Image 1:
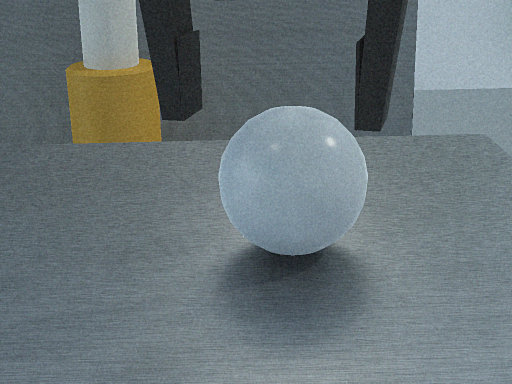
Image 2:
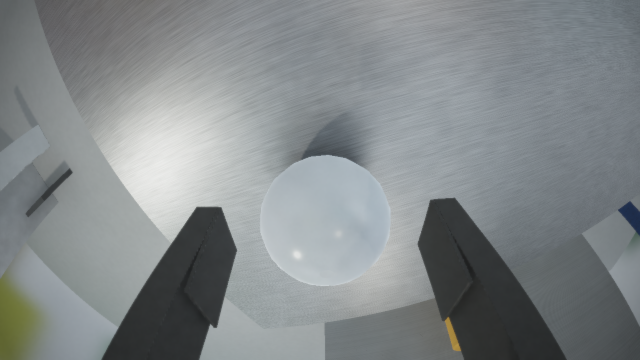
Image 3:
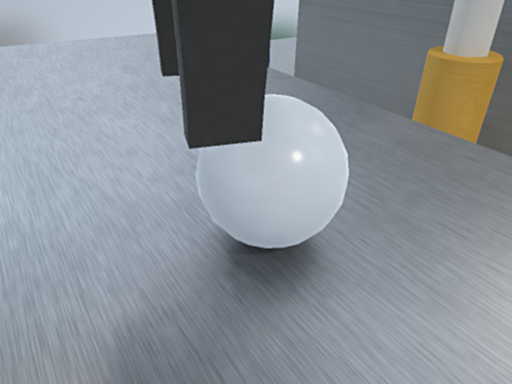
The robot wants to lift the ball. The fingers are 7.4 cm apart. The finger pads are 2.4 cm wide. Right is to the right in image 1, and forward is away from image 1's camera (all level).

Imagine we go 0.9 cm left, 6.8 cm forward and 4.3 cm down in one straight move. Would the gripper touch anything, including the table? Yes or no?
Yes
